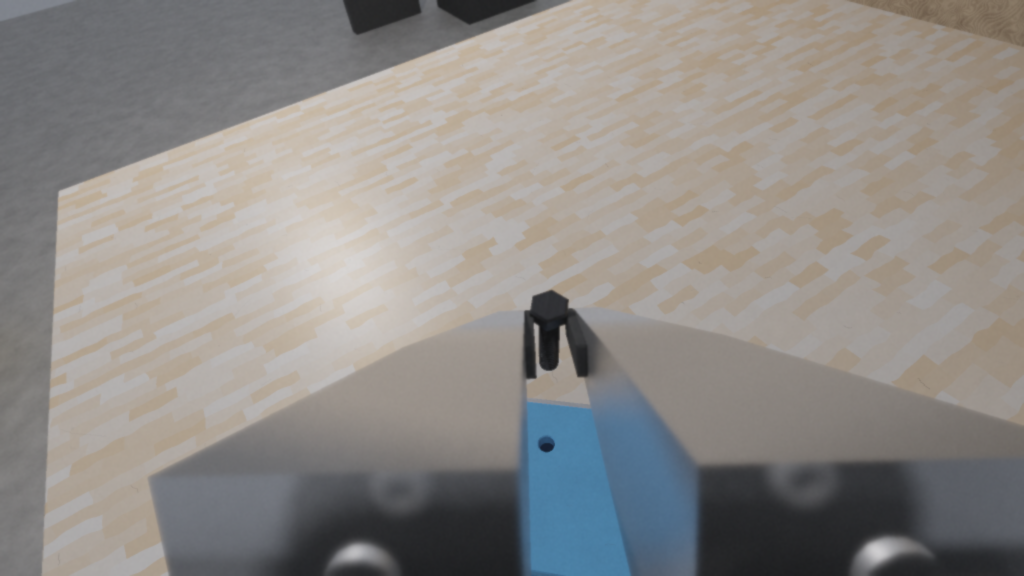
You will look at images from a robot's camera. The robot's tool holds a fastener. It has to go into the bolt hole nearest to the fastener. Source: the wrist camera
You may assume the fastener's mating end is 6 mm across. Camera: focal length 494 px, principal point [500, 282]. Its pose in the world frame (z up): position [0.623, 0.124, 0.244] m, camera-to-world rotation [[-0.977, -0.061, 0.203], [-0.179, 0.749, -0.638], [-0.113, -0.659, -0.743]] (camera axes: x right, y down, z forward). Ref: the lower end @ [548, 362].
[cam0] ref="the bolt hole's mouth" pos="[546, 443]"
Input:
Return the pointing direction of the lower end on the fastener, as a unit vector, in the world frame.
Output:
[0.05, -0.04, -1.00]
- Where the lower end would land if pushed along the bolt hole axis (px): [554, 445]
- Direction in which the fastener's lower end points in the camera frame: [0.07, 0.63, 0.78]
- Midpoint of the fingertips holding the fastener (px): [549, 321]

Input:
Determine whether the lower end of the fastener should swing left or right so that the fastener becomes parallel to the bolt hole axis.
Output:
Right

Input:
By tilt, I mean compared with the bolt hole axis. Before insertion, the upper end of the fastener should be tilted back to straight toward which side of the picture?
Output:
Left
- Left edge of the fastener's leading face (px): [539, 363]

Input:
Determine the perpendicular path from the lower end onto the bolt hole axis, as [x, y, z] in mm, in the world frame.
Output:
[3.2, 0.0, 0.0]

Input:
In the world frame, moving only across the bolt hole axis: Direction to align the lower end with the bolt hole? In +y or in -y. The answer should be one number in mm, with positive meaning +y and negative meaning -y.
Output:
0.0
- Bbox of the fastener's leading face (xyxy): [539, 354, 558, 371]

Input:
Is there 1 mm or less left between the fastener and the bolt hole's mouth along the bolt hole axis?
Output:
No

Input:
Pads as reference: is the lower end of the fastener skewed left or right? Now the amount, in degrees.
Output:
0°
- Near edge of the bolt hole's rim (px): [547, 451]

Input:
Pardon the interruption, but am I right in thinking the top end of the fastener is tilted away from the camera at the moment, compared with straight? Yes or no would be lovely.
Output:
No

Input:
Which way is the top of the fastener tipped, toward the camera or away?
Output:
toward
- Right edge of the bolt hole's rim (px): [554, 443]
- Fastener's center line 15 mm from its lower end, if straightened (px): [546, 333]

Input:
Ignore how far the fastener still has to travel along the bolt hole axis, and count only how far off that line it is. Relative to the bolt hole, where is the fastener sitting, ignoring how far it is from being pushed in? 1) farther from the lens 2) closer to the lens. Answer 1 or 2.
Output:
2
